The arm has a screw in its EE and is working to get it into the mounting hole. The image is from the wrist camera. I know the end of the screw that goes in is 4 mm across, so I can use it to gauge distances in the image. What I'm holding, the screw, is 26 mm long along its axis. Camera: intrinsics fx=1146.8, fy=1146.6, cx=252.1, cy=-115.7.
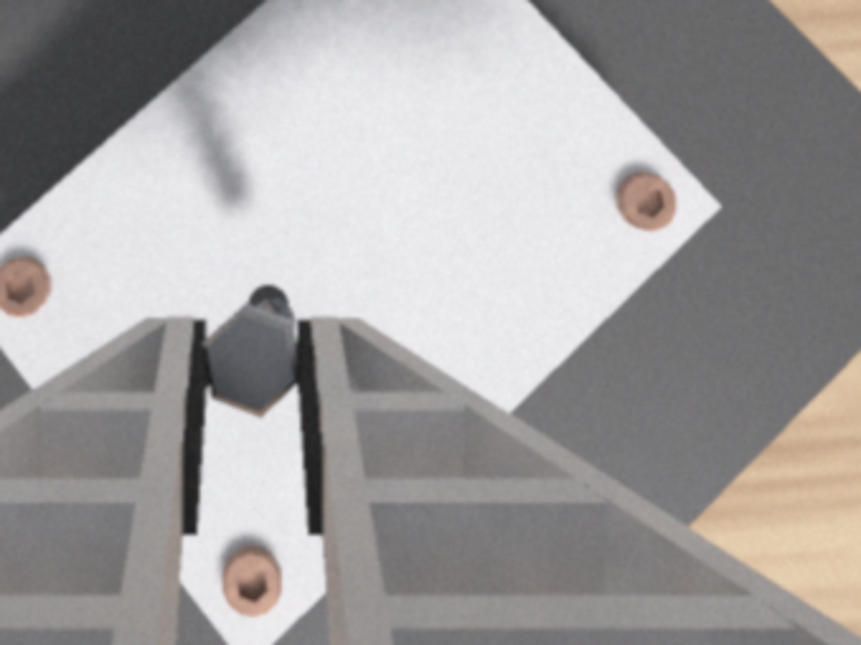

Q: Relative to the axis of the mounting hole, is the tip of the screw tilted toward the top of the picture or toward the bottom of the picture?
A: Down
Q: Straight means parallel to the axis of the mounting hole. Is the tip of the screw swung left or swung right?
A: It's swung right.
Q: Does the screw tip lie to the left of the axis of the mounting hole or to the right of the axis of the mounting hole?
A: Right
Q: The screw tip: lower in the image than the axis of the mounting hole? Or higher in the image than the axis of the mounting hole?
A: Higher
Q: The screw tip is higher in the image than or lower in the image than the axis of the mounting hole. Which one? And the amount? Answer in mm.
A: 0.6 mm higher
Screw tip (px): (274, 320)
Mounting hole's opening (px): (268, 306)
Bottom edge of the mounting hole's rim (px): (268, 329)
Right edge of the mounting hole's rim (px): (289, 306)
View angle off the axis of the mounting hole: 7°
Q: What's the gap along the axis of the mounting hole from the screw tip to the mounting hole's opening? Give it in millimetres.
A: Hard to tell when looking along the axis: probably 5 to 18 mm. A look from the side would settle it.
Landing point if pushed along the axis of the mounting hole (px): (275, 300)
